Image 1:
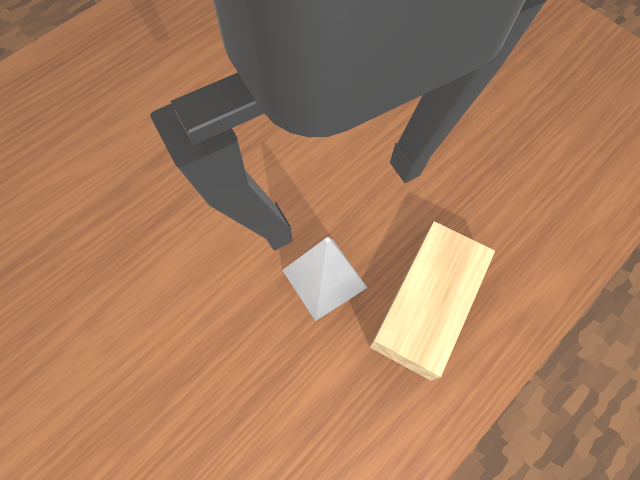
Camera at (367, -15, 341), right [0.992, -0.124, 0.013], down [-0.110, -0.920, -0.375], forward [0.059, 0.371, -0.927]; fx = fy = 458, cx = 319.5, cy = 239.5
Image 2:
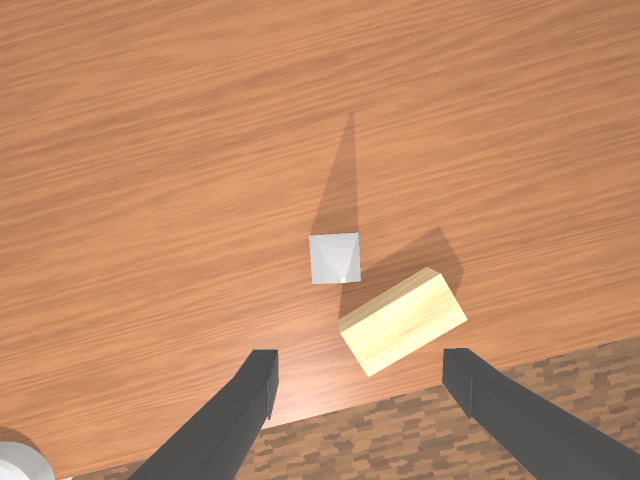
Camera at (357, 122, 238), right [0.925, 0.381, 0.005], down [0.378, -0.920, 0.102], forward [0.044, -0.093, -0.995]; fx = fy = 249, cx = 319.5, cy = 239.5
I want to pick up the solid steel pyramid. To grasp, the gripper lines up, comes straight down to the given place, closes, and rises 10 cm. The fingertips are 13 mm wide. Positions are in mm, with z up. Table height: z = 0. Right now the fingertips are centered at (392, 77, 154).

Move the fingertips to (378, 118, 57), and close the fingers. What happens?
The fingers miss it, and close on air.

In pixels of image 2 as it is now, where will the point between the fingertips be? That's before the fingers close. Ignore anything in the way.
(344, 229)

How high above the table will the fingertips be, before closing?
57 mm

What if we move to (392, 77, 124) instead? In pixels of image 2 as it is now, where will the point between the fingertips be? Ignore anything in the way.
(350, 328)

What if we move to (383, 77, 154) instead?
(339, 357)

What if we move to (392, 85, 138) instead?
(361, 326)

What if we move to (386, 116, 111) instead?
(367, 245)

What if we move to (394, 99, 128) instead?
(375, 290)

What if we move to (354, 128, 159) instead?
(318, 191)

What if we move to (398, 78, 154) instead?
(376, 371)

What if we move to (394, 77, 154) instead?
(367, 368)
